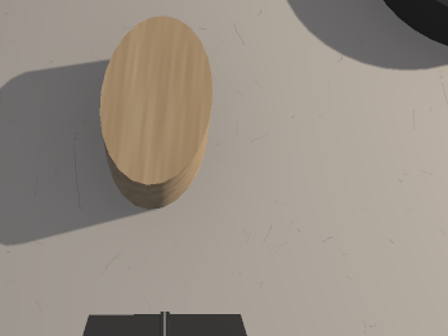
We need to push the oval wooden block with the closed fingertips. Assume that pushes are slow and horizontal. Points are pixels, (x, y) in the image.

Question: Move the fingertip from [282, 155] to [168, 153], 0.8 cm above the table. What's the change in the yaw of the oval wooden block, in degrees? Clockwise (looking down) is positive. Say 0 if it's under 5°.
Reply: 43
